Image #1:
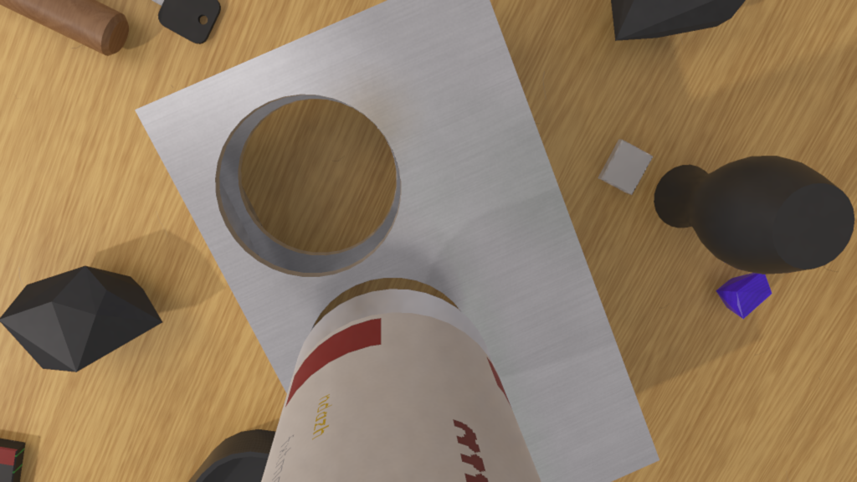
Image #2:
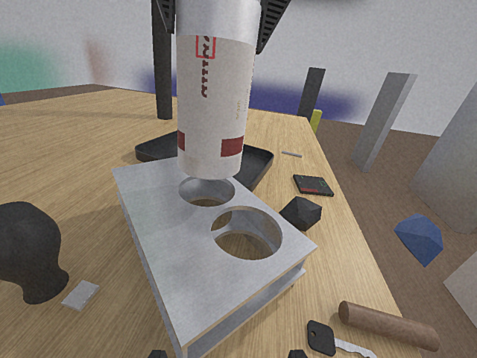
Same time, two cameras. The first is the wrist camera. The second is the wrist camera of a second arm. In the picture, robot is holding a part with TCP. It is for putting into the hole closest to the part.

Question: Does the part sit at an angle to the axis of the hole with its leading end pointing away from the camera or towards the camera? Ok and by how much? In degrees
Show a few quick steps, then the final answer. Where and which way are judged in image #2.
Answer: If it were straight, the part would be seen about 62° from end-on
It's seen about 66° from end-on
Its back end leans 66 - 62 = 4° away from the camera, so its leading end points towards the camera
So: towards, 4°

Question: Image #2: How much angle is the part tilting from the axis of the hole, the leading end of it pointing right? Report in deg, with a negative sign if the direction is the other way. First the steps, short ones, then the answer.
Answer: Leading end at (209, 166)
50 mm back along its center line: (212, 117)
If it were straight, that would be at (212, 118)
The difference has a component of 0.3 px right
At about 1.1 px/mm, that's 0.3 / 1.1 = 0.3 mm
Its back end leans asin(0.3 / 50) = 0° that way
So: 0

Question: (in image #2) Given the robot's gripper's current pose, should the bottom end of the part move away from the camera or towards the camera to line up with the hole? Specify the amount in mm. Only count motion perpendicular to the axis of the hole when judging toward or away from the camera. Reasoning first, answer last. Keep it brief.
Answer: Image #2: leading end at (209, 166), hole at (207, 188)
Image #1: leading end at (394, 378), hole at (391, 359)
Let g be the gap along the axis, d the offset away from image #2's camera, and s the offset to the right in image #2
s ≈ 1.2 mm
In image #2 it looks 22.6 mm out along the axis: 0.82 g + 0.57 d = 22.6
In image #1 it looks 6.0 mm out along the axis: 0.4 g + 0.9 d - 0.2 s = 6.0
Solving: g = 32.9 mm, d = -7.7 mm
So: away, 7.7 mm
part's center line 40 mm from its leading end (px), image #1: (398, 456)
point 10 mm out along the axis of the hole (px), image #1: (392, 370)
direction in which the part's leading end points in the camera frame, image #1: [-0.08, -0.27, 0.96]
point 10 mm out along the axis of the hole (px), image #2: (207, 181)
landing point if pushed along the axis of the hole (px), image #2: (208, 192)
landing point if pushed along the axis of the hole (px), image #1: (391, 340)
